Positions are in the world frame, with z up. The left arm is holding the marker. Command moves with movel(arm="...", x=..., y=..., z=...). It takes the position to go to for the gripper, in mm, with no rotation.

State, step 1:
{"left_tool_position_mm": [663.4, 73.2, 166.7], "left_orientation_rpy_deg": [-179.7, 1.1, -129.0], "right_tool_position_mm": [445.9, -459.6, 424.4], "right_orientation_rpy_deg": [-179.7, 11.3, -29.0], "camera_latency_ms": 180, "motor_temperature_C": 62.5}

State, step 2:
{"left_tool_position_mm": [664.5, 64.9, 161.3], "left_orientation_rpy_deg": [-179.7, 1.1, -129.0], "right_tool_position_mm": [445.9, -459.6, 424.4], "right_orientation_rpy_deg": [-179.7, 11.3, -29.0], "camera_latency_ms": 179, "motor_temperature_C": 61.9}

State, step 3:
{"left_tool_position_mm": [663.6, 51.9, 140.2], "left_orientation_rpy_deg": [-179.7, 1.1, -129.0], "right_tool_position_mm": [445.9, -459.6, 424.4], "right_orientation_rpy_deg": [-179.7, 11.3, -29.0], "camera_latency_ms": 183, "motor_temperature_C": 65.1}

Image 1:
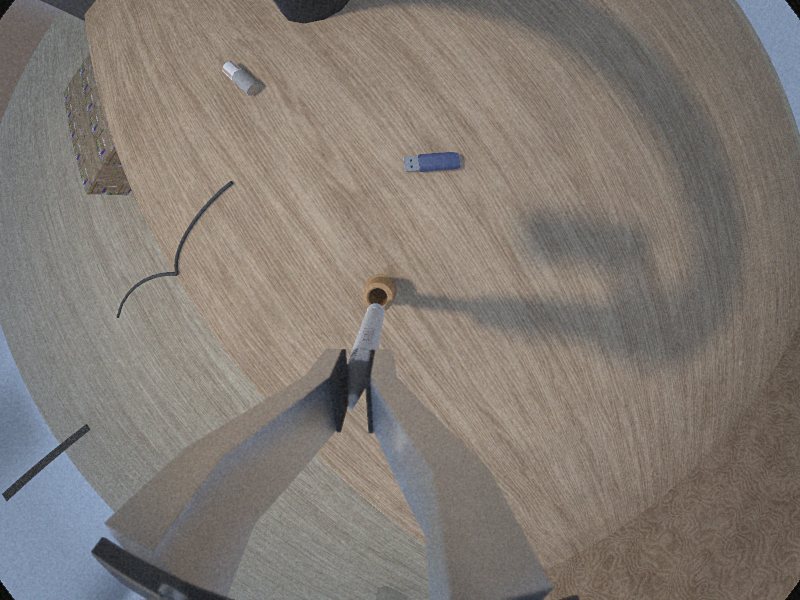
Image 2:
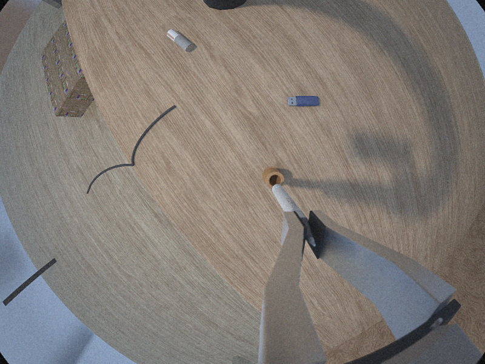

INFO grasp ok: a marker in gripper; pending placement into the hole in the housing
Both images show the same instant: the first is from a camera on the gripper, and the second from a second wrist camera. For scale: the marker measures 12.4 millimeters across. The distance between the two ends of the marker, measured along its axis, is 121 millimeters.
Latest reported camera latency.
183 ms
